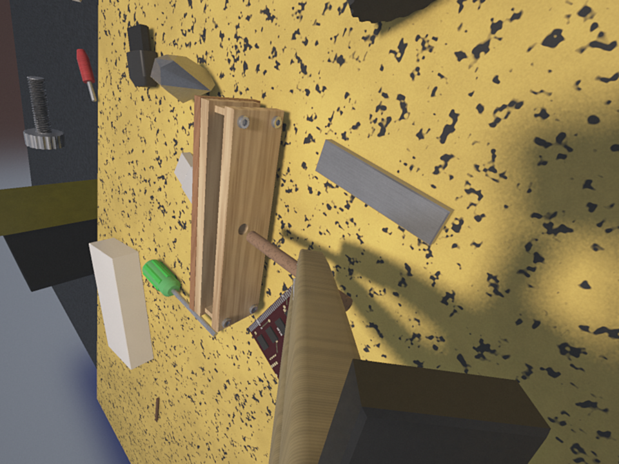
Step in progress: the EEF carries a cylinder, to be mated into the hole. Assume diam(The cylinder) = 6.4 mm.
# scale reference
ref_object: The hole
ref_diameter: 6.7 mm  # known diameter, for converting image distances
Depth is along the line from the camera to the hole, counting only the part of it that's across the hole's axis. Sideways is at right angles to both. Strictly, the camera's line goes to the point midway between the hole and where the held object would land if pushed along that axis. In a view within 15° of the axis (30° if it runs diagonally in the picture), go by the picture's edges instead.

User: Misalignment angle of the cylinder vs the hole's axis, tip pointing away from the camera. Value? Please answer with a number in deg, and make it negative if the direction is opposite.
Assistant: 10.7
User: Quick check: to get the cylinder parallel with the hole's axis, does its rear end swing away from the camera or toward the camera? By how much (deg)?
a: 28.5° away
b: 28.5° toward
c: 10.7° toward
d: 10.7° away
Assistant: d
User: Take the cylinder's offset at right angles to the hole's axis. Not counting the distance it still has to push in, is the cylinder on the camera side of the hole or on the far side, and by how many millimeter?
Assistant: On the camera side, 2.8 mm.
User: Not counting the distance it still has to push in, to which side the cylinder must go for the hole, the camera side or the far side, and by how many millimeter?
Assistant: To the far side, 2.8 mm.
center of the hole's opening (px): (243, 229)
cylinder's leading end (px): (251, 236)
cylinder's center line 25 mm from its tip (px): (279, 256)
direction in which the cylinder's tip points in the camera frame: [-0.63, -0.36, 0.69]
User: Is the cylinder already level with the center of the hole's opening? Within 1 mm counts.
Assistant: no
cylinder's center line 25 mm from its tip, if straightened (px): (285, 258)
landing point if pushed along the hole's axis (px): (239, 228)
